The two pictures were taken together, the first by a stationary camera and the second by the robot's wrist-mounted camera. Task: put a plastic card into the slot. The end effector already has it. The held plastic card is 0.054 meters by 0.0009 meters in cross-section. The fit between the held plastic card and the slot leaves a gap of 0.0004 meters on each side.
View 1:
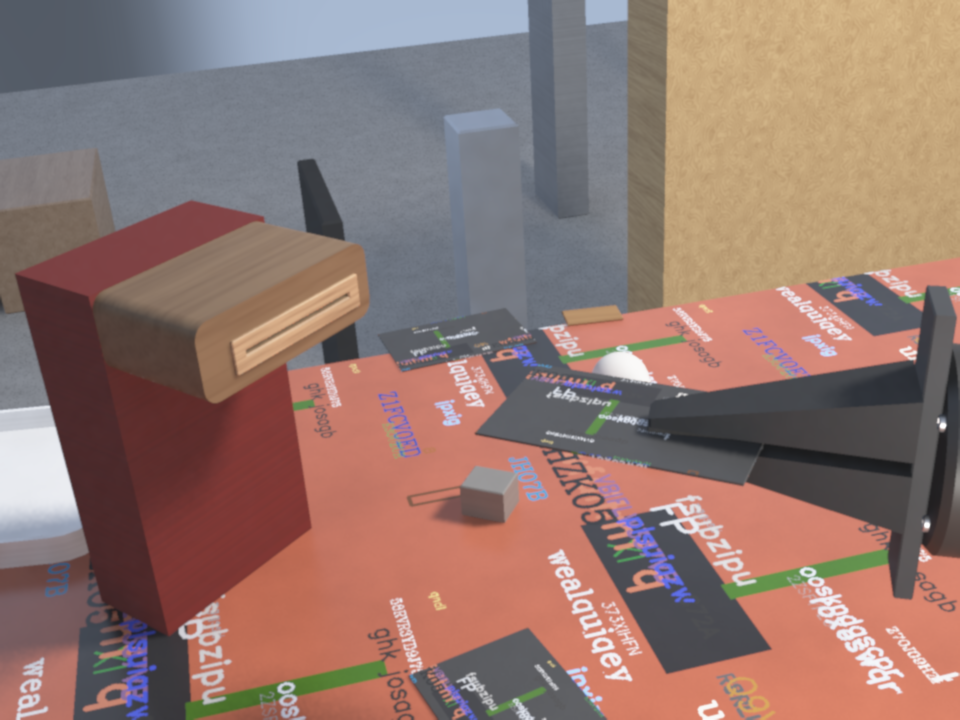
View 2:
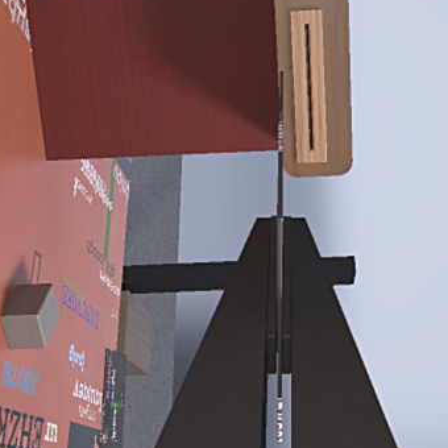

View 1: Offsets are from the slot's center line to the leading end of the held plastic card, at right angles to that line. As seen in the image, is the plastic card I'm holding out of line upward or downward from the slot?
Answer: downward
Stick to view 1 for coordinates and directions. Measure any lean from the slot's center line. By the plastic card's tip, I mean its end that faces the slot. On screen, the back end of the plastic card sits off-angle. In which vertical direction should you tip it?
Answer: Down
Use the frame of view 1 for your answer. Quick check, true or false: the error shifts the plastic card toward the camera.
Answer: False
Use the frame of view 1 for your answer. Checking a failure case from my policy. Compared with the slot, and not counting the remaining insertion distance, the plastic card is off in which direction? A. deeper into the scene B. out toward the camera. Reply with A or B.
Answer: A
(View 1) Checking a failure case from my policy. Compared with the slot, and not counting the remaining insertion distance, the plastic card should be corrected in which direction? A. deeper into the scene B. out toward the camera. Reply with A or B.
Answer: B
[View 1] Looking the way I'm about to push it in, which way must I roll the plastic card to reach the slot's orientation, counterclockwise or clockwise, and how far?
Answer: Counterclockwise, 3°.
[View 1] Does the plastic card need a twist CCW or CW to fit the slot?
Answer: It needs a 3° twist CCW.
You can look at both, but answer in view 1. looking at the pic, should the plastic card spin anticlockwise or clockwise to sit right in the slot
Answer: anticlockwise
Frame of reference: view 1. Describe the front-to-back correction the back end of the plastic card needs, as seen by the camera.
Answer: Leaning toward the camera
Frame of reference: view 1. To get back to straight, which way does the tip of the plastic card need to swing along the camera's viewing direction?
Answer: Away from the camera
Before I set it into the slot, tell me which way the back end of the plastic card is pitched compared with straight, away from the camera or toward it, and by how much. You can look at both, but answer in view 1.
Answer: Away from the camera by 9°
